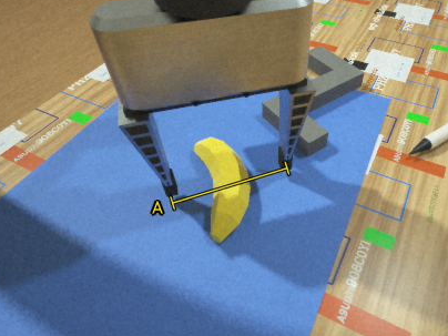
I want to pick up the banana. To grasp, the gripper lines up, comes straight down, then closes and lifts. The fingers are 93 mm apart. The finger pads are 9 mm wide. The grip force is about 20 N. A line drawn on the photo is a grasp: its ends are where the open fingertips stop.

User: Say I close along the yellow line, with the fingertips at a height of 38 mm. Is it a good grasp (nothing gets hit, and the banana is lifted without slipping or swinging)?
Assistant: No
